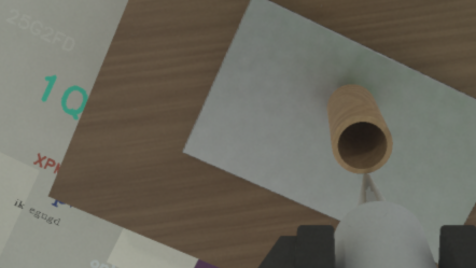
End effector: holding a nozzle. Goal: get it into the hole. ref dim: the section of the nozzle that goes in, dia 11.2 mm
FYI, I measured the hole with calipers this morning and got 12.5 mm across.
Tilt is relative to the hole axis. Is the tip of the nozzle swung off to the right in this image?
Yes.
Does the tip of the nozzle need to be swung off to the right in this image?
No.
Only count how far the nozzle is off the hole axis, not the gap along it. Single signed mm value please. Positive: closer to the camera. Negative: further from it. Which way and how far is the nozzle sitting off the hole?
-8.5
